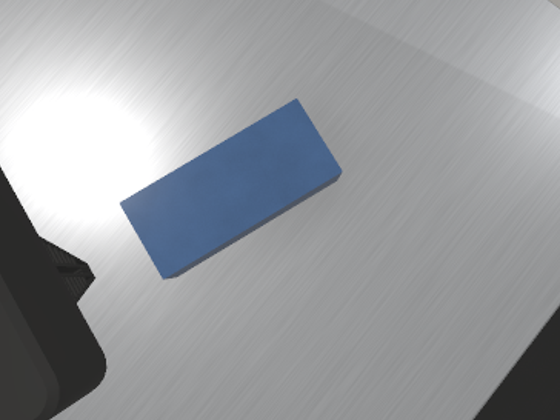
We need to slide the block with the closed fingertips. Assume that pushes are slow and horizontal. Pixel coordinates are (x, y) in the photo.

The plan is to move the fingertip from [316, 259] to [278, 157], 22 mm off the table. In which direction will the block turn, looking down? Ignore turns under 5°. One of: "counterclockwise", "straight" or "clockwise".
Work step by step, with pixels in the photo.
In the photo, it goes mostly up.
The center of mass is at [234, 191].
The push's line passes right of the center of mass.
Pushing up, right of the center of mass, turns it counterclockwise.
Answer: counterclockwise
